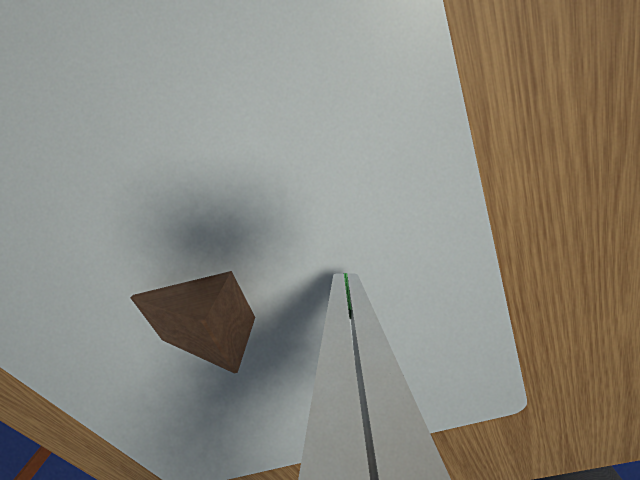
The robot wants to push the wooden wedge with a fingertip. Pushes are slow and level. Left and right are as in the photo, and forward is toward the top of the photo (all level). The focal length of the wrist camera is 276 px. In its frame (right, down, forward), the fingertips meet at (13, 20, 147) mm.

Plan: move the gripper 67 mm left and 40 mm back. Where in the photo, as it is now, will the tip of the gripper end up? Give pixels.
(231, 331)

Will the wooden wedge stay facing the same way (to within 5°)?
No.
